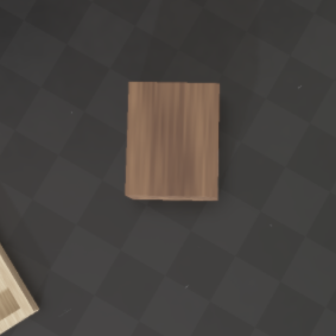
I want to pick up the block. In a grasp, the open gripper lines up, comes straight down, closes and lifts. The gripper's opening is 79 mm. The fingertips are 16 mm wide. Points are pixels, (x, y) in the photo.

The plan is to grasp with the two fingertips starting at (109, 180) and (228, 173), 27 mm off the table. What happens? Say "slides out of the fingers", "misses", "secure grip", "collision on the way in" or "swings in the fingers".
secure grip
